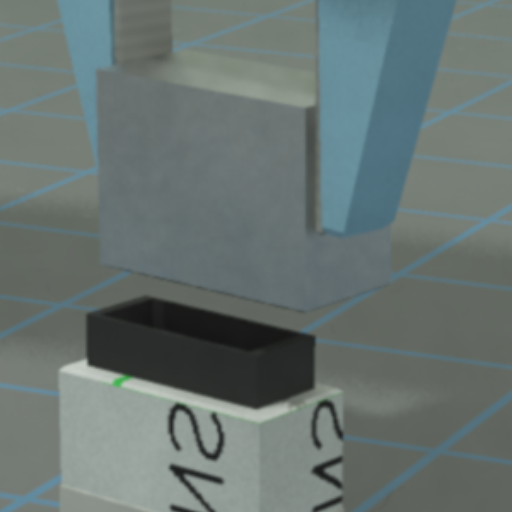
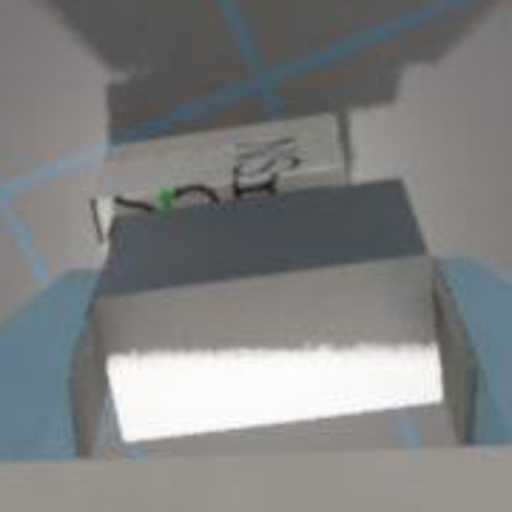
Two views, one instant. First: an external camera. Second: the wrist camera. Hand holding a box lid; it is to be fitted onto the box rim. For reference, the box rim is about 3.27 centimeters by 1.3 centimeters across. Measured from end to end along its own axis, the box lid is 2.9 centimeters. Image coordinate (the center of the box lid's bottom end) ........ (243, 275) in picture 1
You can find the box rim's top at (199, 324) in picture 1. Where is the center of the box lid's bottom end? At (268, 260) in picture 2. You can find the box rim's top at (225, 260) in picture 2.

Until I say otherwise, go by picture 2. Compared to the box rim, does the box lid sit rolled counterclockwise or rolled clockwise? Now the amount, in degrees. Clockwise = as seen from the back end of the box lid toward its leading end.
0 degrees

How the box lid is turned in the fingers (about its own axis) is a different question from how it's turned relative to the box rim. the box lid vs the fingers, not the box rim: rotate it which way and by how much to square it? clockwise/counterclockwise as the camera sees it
clockwise, 6°

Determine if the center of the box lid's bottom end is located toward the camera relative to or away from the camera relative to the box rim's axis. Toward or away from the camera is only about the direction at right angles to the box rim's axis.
Toward

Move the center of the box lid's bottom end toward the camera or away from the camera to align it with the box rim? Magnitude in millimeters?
Away, 3 mm
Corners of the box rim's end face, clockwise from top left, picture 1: (85, 313), (145, 295), (315, 335), (256, 355)
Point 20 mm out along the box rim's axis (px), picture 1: (198, 190)
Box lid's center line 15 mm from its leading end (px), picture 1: (243, 173)
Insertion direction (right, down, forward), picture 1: [-0.02, 0.95, 0.30]
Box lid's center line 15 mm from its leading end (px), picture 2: (270, 303)
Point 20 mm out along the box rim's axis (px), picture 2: (222, 315)
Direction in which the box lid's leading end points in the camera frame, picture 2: [-0.02, -0.45, 0.89]
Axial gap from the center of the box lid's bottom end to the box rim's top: 8 mm
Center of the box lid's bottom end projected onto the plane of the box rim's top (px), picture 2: (268, 240)
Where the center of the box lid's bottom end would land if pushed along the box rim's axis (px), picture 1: (243, 329)
